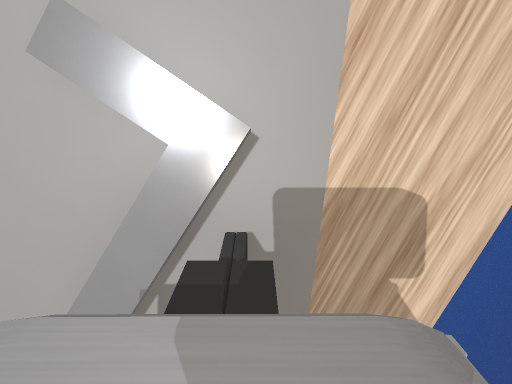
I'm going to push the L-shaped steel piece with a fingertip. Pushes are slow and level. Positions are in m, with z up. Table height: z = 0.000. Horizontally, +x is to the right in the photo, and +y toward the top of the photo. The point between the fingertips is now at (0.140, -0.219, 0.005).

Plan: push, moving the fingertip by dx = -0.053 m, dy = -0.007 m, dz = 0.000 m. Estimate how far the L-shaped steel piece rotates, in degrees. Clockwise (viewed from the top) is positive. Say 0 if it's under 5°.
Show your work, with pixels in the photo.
The push goes from (236, 245) to (138, 258).
In the photo, it goes mostly left.
The center of mass is at (144, 179).
The push's line passes below the center of mass.
Pushing left, below the center of mass, turns it clockwise.
Answer: 17

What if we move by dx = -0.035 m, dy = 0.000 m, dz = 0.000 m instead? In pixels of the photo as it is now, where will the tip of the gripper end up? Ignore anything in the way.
(171, 246)

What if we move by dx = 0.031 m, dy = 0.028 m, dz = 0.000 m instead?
(296, 194)

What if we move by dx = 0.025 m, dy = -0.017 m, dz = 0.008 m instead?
(285, 284)

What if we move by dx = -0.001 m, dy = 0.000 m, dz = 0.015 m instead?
(231, 257)
